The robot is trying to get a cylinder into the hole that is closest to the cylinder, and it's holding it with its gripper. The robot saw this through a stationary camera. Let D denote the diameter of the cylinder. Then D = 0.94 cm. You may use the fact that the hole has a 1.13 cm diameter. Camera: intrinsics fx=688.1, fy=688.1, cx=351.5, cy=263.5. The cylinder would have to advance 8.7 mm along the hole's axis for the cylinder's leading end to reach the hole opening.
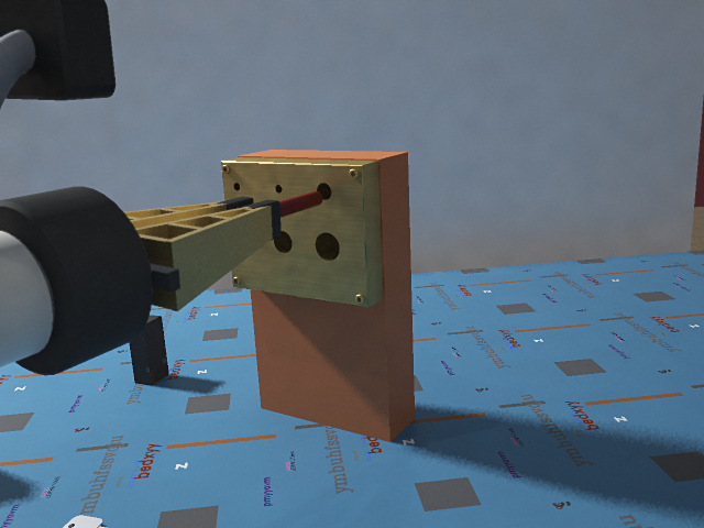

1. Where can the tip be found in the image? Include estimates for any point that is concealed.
[316, 198]
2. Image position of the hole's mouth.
[324, 191]
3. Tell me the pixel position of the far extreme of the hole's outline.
[317, 193]
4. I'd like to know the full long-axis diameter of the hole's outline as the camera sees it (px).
18 px
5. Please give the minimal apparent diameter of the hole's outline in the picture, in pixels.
14 px
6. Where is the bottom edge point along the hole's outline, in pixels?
[326, 199]
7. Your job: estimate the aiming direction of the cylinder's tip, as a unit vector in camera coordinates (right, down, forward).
[0.52, -0.25, 0.82]
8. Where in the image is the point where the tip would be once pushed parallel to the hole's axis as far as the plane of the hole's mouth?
[324, 195]
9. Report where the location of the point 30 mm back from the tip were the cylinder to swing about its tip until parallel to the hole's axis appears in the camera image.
[288, 206]
